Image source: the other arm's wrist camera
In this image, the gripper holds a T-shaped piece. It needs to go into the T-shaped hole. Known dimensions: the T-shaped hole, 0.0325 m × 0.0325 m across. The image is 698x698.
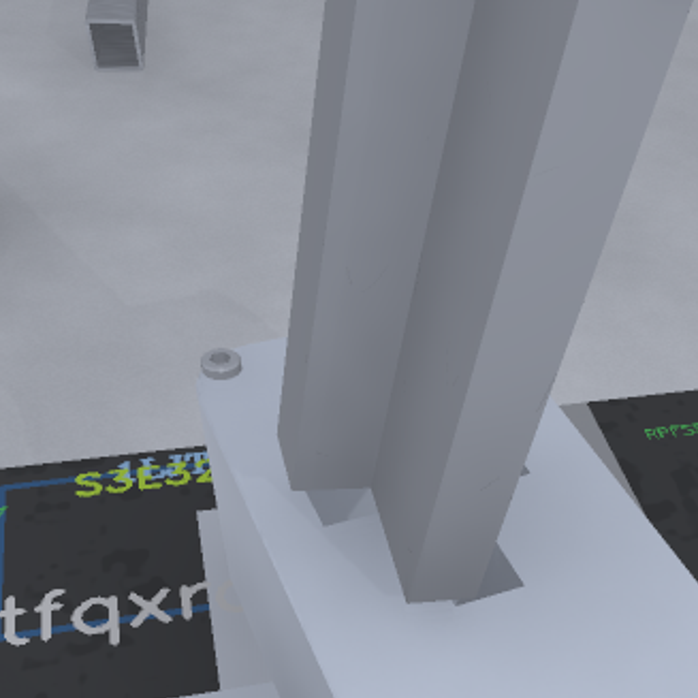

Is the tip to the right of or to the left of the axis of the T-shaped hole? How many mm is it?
left, 4 mm

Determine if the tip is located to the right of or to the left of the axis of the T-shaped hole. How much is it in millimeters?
left, 4 mm

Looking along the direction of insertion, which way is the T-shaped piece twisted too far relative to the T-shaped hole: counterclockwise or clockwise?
clockwise

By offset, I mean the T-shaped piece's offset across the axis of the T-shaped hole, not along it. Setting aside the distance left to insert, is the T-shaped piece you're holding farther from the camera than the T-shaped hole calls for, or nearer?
Nearer

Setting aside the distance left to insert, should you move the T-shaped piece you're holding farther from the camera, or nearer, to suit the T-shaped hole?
Farther

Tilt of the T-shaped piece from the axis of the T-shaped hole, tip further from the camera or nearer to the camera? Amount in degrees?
further, 4°

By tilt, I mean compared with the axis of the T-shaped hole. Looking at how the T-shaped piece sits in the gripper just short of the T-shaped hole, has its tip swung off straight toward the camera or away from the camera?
Its tip has swung 4° away from the camera.
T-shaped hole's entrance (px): (442, 518)
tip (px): (411, 511)
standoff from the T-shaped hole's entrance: 3 mm
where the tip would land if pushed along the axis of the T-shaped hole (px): (411, 527)
